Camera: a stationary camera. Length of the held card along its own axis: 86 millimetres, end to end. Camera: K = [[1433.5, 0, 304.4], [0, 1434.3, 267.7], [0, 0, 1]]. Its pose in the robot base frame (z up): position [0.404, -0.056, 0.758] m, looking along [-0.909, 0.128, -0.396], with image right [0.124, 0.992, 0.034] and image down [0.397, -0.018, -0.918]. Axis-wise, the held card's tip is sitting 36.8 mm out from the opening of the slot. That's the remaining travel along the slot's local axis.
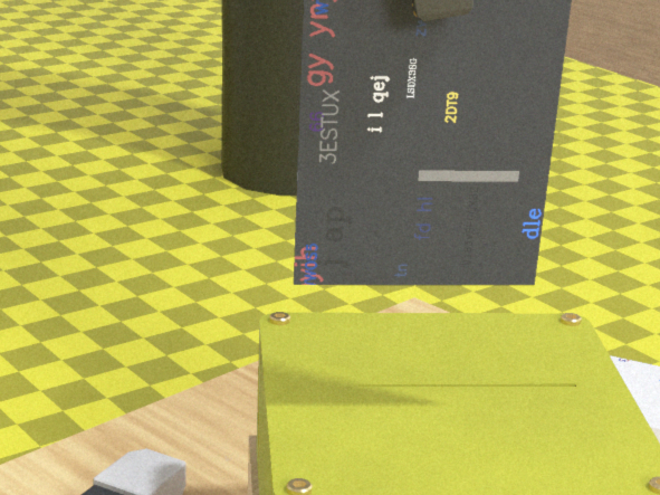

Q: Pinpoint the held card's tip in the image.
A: (414, 284)
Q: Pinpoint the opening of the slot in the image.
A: (467, 385)
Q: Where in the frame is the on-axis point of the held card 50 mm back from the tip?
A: (432, 72)
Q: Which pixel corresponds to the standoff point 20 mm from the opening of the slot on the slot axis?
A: (474, 312)
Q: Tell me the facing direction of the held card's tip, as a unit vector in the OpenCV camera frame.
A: [-0.04, 0.88, 0.48]
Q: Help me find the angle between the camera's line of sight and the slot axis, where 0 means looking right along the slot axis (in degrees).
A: 62°
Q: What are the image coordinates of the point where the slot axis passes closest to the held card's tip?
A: (479, 247)
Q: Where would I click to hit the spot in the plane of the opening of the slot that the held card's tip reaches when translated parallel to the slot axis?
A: (404, 429)
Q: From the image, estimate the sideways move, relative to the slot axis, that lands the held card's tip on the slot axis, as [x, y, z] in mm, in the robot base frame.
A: [-20.5, 19.8, 0.0]
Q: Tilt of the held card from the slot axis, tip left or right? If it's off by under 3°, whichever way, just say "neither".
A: neither
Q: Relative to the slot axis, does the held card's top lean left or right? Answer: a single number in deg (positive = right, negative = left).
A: 1
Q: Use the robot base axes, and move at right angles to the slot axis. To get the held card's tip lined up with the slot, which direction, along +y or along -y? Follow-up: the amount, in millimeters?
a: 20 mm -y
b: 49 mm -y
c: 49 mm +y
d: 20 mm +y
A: d
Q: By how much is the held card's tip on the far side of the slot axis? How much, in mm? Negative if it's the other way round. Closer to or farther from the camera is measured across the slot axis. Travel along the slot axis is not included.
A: -25
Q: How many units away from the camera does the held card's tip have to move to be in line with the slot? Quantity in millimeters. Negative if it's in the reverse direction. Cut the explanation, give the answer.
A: 25
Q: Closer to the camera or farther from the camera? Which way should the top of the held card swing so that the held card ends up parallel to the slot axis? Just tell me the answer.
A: Farther
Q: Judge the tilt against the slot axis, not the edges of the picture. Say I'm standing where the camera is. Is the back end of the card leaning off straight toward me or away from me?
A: Toward
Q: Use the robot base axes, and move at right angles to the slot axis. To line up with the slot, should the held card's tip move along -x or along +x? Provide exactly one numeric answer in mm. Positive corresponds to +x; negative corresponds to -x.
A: -20
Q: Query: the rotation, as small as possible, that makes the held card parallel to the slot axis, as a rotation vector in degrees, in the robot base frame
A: [-1, -5, 0]
